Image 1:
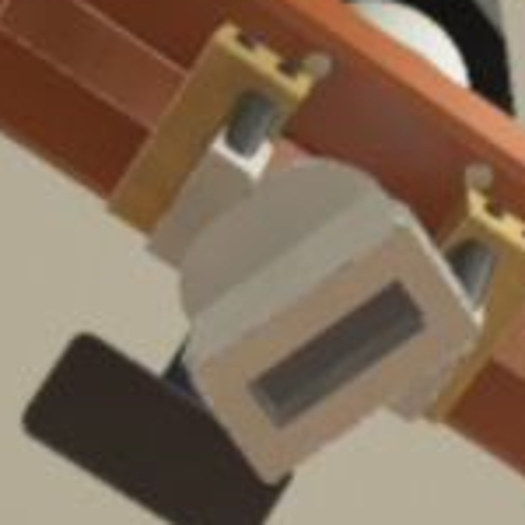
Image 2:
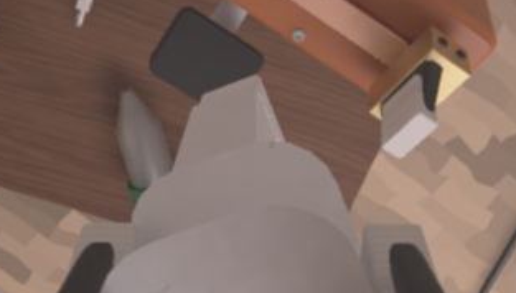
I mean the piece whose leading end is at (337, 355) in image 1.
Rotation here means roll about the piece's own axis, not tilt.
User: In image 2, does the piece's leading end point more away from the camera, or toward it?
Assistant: Away
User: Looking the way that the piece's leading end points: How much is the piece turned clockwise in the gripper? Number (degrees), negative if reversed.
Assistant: -21
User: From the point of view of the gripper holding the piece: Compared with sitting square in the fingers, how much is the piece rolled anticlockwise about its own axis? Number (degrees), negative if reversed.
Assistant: 21
